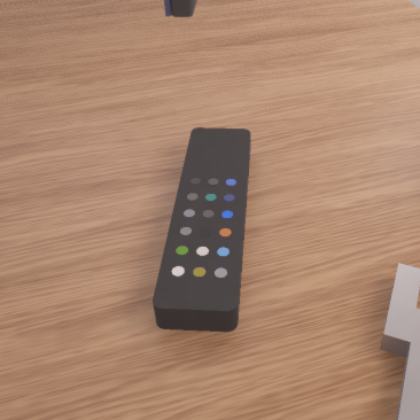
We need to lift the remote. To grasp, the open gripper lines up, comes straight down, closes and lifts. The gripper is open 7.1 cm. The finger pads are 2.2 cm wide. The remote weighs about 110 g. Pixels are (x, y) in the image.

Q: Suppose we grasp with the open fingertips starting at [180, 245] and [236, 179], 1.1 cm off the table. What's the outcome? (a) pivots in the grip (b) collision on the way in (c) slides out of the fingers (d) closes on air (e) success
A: b
